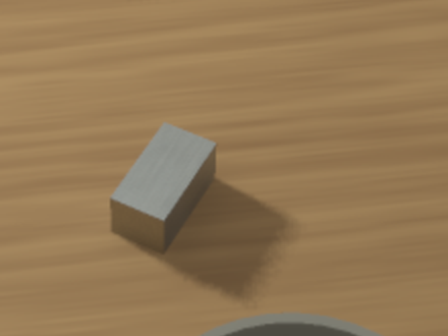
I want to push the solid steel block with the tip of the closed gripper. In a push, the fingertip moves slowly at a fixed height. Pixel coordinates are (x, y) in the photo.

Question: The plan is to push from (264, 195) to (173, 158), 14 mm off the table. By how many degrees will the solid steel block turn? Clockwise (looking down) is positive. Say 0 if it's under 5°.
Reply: -54

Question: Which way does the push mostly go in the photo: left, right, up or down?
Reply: left
